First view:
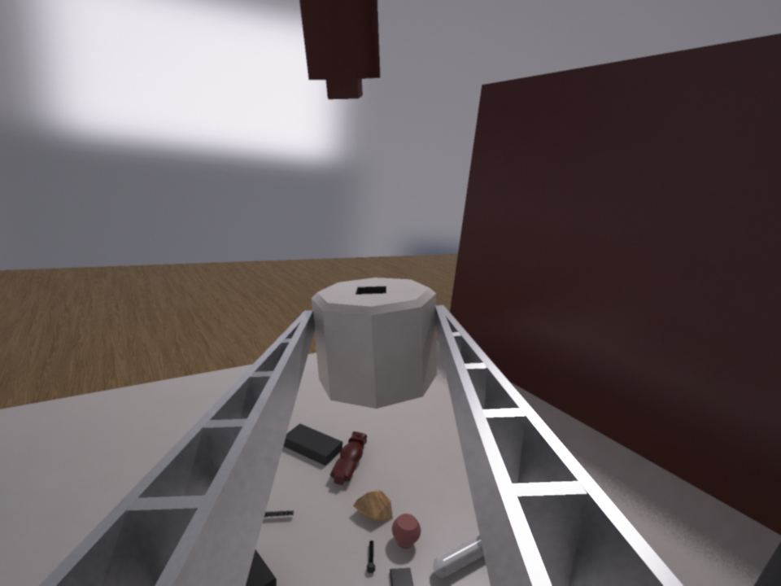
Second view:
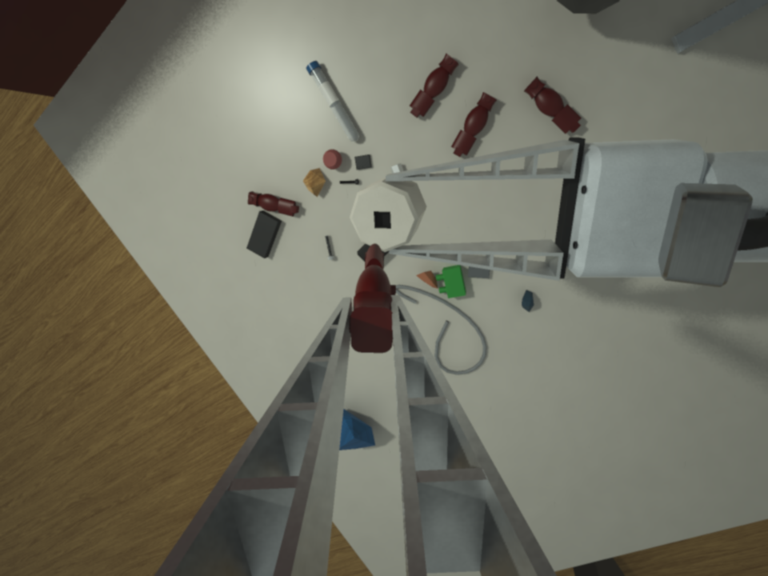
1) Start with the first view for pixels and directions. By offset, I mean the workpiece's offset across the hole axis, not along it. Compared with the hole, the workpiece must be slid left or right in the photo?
Right
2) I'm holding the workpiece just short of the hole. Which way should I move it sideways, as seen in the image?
Right.
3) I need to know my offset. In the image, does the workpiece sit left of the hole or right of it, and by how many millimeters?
Left of it, 5 mm
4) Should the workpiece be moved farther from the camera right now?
Yes
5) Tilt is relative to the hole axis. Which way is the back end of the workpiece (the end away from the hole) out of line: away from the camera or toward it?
Toward it
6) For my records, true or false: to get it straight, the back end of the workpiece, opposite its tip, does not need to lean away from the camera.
False
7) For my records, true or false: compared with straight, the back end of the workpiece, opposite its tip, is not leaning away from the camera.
True
